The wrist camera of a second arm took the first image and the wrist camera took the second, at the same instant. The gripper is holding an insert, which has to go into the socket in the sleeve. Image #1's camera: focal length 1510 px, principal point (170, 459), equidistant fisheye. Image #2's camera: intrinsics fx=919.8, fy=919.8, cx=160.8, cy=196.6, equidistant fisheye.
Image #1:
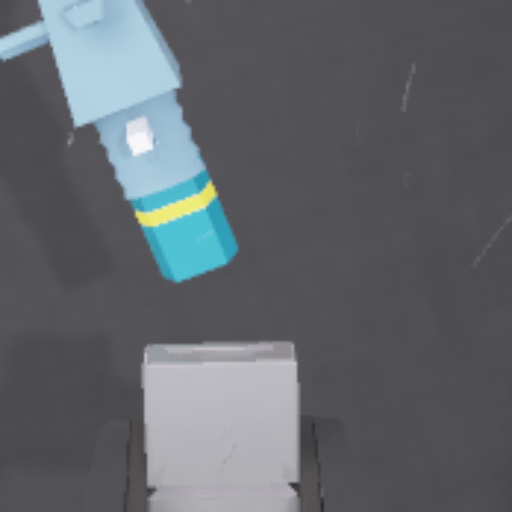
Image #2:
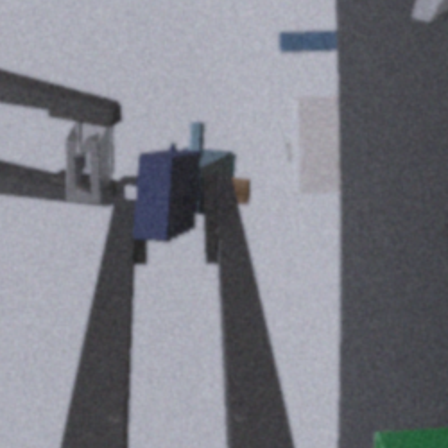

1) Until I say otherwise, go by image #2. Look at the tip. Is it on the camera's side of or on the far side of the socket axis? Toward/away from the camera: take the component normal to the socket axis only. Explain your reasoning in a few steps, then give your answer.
Image #2: tip at (228, 174), socket at (82, 172)
Image #1: tip at (201, 268), socket at (219, 352)
Let g be the gap along the axis, d the offset away from image #2's camera, and s the offset to the right in image #2
s ≈ 36.9 mm
In image #2 it looks -16.2 mm out along the axis: 0.44 g + 0.88 d - 0.15 s = -16.2
In image #1 it looks 12.1 mm out along the axis: 0.96 g - 0.07 d + 0.26 s = 12.1
Solving: g = 1.7 mm, d = -13.0 mm
Final answer: camera's side
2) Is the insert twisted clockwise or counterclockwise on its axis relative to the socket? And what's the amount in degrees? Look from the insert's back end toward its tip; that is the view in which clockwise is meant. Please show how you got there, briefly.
Across its tip, its midline runs from (227, 195) to (229, 154)
Matched to the socket, that would run from (226, 195) to (229, 154)
So it's rolled about 0°
Final answer: 0°
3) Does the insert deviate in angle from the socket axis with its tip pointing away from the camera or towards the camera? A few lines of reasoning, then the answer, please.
Tip at (228, 174)
50 mm back along its center line: (183, 188)
If it were straight, that would be at (216, 268)
The difference has a component of 59.2 px towards the camera
At about 4.24 px/mm, that's 59.2 / 4.24 = 14.0 mm
Its back end leans asin(14.0 / 50) = 16° that way, so its tip points away from the camera
Final answer: away
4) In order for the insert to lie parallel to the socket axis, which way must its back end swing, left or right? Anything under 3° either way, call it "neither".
right
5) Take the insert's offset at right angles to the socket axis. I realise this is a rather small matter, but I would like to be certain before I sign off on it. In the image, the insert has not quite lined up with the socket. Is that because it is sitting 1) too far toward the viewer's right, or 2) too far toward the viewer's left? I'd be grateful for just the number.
1
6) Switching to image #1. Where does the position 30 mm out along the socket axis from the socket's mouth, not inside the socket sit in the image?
(212, 101)
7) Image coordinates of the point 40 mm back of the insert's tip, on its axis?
(94, 15)
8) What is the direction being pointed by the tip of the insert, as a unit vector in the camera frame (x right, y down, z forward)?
[0.37, 0.82, 0.44]
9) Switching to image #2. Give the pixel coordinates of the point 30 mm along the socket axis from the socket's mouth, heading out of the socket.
(58, 222)
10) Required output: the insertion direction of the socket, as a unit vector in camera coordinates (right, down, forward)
[0.12, -0.42, 0.90]
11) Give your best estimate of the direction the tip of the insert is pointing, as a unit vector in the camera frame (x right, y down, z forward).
[0.26, -0.08, 0.96]
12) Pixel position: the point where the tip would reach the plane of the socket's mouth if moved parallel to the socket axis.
(228, 172)
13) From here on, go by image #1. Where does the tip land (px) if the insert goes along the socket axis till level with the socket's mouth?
(202, 280)
